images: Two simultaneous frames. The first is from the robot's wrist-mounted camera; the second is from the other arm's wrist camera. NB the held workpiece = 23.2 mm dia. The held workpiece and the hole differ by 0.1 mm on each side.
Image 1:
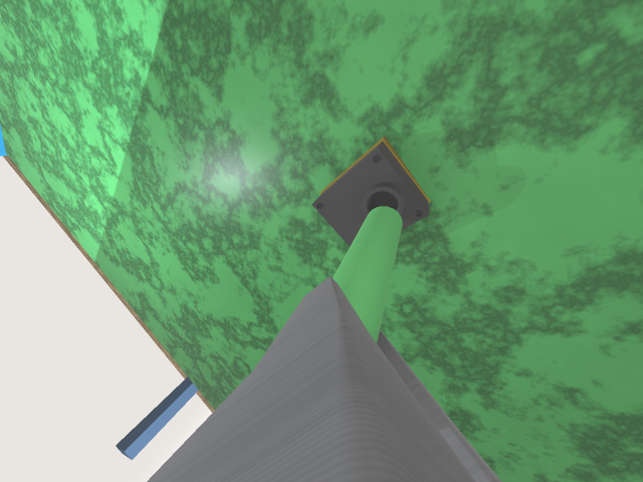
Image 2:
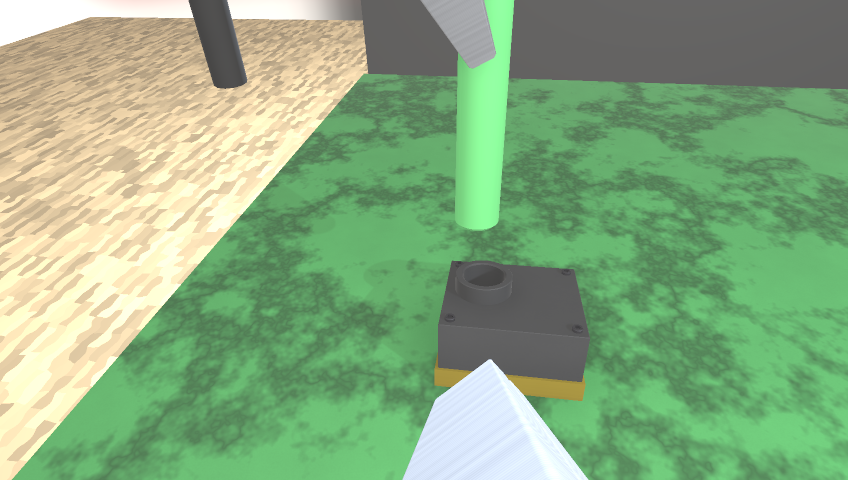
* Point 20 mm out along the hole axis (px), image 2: [485, 242]
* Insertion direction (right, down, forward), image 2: [0.00, 0.89, 0.46]
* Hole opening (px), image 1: [382, 206]
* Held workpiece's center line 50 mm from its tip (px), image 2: [480, 131]
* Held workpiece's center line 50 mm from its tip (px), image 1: [368, 264]
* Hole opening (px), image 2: [484, 274]
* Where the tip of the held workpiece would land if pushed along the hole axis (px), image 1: [388, 203]
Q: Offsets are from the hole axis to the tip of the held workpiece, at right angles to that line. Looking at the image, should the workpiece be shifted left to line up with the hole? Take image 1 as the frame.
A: Yes
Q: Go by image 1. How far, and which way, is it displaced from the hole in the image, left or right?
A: 4 mm right
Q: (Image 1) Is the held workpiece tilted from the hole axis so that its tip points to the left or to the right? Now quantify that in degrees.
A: Right, 3 degrees
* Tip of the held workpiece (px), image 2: [476, 222]
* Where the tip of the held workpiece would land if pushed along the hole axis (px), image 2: [474, 272]
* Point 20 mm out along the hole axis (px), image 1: [378, 217]
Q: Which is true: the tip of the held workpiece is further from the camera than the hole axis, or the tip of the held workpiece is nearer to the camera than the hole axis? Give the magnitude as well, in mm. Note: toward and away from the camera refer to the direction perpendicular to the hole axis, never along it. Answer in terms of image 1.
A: Nearer, 4 mm
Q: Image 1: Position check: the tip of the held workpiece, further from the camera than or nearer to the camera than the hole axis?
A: Nearer
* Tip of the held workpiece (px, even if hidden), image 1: [384, 221]
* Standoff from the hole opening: 32 mm
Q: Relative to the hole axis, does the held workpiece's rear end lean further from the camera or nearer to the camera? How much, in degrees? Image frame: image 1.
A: Nearer, 2 degrees
